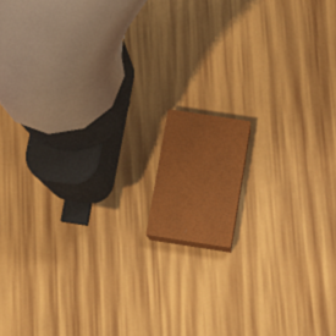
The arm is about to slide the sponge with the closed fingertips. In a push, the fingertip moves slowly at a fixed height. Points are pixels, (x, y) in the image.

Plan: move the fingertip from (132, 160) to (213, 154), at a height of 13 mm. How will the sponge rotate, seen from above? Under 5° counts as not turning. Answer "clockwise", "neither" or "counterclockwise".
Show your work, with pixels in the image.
In the image, it goes mostly right.
The center of mass is at (199, 181).
The push's line passes above the center of mass.
Pushing right, above the center of mass, turns it clockwise.
Answer: clockwise
